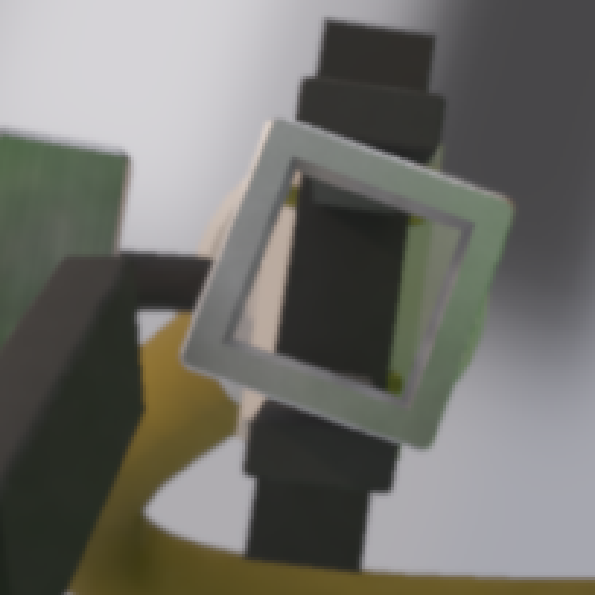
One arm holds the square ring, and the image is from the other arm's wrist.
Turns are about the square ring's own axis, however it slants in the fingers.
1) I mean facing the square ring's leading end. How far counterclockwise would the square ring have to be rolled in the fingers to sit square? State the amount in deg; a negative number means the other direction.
12
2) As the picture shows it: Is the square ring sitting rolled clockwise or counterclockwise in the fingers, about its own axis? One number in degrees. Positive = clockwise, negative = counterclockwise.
12
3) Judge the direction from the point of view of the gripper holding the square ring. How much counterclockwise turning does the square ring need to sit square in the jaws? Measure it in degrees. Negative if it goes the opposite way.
-12
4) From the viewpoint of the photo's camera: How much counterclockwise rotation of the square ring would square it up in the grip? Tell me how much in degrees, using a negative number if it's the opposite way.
12
